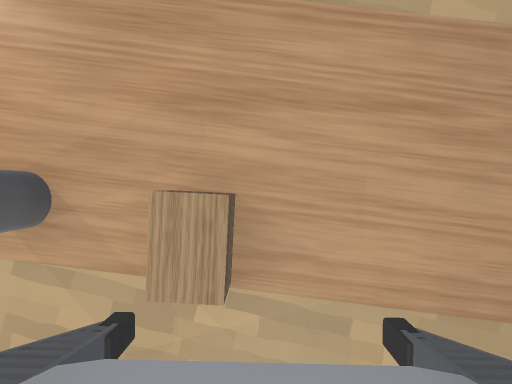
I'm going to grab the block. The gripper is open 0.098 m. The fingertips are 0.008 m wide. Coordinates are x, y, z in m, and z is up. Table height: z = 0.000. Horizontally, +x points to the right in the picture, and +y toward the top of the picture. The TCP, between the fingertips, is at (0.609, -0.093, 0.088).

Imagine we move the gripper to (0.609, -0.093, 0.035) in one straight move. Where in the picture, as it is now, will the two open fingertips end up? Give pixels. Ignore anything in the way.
(175, 281) and (342, 284)

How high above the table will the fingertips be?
0.035 m

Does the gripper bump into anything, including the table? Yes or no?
Yes
